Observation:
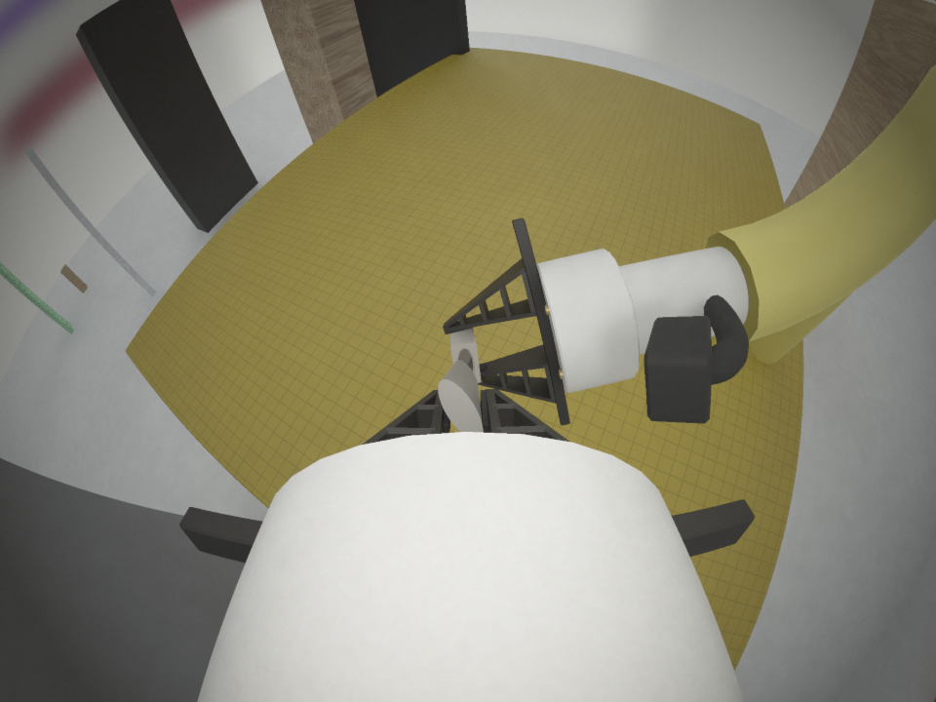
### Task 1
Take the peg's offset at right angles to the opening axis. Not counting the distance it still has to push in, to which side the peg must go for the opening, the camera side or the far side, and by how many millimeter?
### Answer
To the far side, 5.2 mm.
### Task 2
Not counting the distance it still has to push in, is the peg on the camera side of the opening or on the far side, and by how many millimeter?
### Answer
On the camera side, 5.2 mm.
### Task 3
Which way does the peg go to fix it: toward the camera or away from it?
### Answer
Away from the camera, 5.2 mm.
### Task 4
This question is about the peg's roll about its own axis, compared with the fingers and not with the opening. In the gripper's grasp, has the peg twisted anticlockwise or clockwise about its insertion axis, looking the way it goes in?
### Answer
Anticlockwise
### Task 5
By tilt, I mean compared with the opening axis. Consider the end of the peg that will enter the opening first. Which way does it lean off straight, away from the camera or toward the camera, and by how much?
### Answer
Away from the camera, 22°
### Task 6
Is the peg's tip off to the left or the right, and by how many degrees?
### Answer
The right, 2°
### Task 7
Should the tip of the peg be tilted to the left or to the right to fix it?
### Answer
The tip should be tilted to the left.
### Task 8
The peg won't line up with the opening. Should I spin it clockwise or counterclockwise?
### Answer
Spin it 25° clockwise.
